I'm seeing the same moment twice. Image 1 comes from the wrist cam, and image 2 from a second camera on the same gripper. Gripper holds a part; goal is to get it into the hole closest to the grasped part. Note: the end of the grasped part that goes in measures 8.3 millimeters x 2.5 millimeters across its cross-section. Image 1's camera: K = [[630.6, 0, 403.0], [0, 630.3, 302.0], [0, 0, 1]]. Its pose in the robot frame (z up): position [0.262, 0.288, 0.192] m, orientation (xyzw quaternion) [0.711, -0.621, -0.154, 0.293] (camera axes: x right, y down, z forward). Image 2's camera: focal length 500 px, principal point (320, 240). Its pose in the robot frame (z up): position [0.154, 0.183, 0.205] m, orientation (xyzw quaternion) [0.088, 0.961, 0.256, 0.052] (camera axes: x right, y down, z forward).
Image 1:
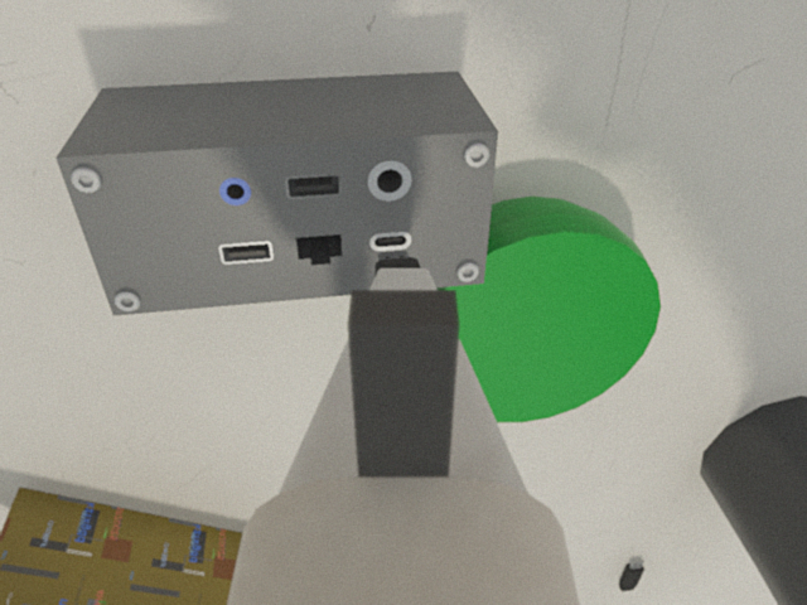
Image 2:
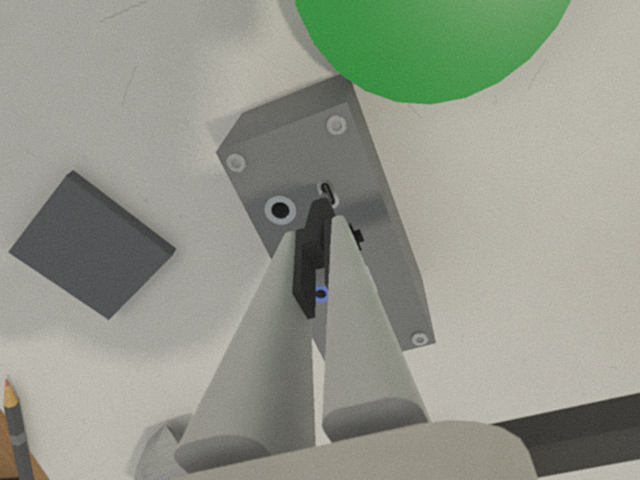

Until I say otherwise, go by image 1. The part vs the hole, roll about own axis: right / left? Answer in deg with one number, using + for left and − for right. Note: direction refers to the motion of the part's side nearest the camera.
0
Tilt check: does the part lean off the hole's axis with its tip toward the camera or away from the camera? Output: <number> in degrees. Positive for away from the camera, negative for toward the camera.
4
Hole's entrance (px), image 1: (390, 241)
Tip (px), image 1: (393, 254)
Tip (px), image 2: (327, 203)
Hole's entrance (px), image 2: (328, 194)
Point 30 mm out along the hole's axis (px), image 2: (323, 237)
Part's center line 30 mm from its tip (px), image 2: (316, 251)
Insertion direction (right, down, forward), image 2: [0.05, -0.50, 0.86]
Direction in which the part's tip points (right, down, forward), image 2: [0.12, -0.52, 0.85]
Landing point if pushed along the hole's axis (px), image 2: (328, 194)
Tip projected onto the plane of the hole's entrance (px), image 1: (389, 241)
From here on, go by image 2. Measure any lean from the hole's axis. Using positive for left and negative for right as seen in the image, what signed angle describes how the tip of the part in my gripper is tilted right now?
-3°
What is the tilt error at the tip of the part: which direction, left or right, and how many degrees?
Right, 3°
